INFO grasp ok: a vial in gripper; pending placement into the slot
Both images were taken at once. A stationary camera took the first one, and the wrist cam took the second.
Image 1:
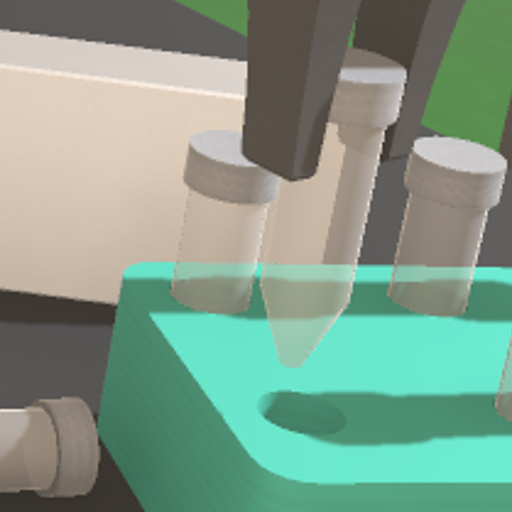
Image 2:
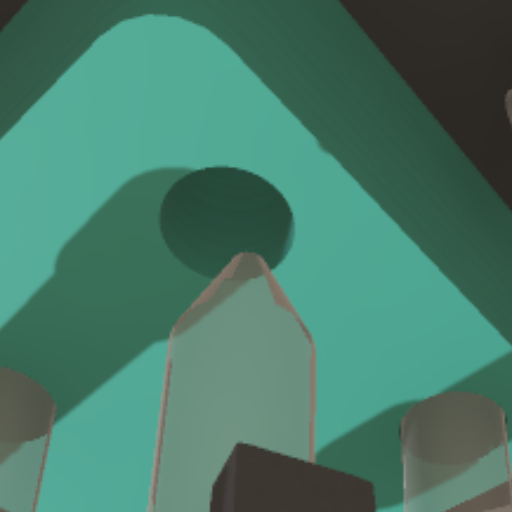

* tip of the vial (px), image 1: (290, 362)
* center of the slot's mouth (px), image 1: (301, 412)
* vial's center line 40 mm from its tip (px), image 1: (345, 90)
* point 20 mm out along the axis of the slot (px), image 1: (328, 282)
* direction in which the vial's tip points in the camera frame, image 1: [-0.11, 0.93, 0.35]
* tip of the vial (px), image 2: (248, 266)
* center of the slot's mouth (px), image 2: (227, 227)
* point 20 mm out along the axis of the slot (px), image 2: (213, 385)
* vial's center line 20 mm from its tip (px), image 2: (236, 441)
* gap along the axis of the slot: 8 mm
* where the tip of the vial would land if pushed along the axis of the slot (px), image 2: (252, 210)
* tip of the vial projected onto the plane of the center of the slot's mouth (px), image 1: (280, 412)

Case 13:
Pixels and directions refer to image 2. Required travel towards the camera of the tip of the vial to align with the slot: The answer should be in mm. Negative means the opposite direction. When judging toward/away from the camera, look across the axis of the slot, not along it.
-2

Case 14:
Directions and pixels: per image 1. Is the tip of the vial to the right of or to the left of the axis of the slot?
left

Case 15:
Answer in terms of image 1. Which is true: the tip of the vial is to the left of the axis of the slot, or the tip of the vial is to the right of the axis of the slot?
left
